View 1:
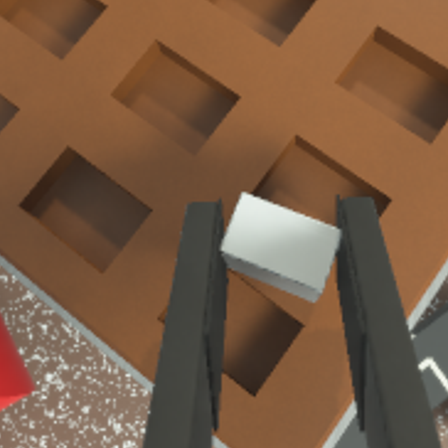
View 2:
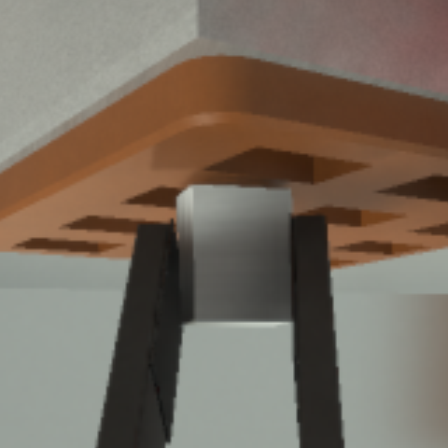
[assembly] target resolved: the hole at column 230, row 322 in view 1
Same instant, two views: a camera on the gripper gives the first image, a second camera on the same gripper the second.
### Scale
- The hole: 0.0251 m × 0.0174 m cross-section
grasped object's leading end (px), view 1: (280, 259)
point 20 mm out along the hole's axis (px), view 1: (223, 317)
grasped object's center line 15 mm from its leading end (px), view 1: (280, 248)
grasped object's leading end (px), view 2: (233, 192)
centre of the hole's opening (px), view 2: (288, 167)
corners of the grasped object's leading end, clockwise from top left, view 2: (176, 195), (192, 182), (291, 188), (270, 200)
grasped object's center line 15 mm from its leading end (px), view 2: (235, 270)
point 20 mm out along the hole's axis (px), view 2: (291, 280)
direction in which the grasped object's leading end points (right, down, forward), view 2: [-0.03, -0.99, 0.12]
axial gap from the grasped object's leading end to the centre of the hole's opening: 1.3 mm
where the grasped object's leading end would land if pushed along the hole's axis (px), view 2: (233, 185)
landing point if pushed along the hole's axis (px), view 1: (280, 259)
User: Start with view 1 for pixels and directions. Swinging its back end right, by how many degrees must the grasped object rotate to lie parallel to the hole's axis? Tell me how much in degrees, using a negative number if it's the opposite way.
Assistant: 0
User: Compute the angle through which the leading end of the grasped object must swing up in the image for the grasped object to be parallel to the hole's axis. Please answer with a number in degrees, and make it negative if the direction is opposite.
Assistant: 0
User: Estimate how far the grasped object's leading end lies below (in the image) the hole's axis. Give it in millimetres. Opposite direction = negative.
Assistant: -12.6
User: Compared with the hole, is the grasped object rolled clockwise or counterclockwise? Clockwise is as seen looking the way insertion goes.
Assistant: counterclockwise
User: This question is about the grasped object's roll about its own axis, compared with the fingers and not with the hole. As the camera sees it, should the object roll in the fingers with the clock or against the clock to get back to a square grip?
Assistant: against the clock
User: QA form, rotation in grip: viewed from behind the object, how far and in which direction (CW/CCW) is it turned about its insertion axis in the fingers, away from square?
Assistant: 23° CW
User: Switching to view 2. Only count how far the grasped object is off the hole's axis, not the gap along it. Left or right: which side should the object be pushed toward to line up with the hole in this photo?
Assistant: right
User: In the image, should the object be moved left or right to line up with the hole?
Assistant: Right
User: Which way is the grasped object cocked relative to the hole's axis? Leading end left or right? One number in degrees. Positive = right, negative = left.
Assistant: 0
